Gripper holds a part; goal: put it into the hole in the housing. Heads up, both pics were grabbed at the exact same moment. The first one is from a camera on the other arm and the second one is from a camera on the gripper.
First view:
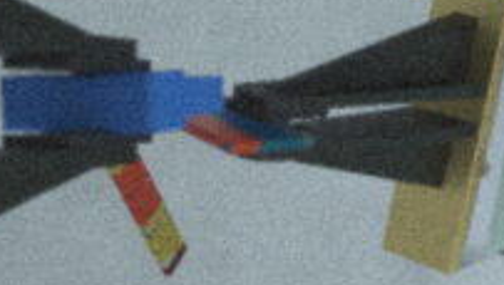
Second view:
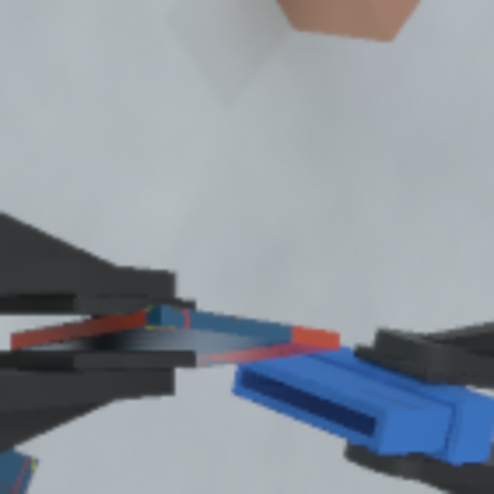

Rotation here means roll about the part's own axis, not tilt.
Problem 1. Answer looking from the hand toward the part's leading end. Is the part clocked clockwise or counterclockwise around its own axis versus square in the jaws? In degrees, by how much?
counterclockwise, 7°
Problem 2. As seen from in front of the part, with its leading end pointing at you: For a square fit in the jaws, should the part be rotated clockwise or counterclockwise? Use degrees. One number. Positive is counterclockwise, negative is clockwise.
7
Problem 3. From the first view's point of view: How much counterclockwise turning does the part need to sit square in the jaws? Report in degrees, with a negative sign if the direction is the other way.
7
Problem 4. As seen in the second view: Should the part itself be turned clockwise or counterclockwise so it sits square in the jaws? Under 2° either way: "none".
clockwise
